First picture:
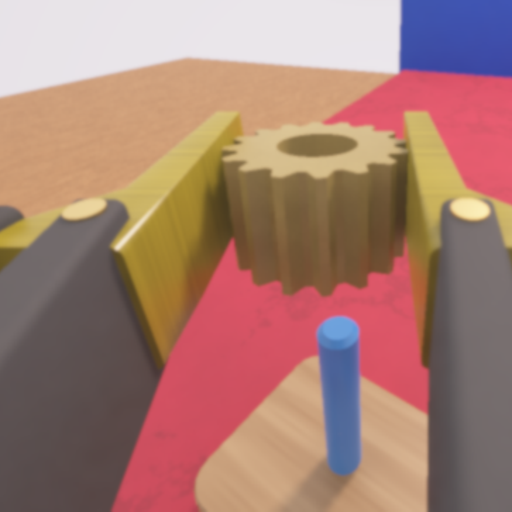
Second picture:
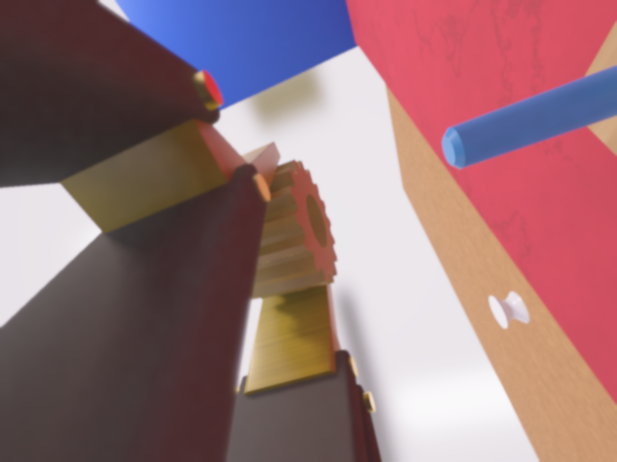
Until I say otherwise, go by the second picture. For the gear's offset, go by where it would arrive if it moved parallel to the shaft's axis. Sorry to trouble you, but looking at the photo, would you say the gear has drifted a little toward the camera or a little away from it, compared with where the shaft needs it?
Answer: toward
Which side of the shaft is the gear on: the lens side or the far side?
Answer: the lens side
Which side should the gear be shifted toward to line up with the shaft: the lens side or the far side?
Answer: the far side
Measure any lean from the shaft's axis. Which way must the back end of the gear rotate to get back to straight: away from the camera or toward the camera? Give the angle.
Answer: Toward the camera, 4°
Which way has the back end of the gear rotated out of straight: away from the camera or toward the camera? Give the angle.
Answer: Away from the camera, 4°
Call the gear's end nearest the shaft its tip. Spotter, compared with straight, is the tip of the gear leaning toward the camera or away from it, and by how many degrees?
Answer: Toward the camera, 4°
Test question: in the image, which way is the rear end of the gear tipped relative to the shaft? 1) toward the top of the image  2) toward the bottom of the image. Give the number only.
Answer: 1
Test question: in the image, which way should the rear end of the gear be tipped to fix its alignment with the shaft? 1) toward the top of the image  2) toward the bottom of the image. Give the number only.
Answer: 2
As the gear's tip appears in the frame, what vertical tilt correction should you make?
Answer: Tip tilted up
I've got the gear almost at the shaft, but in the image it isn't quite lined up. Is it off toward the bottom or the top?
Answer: bottom
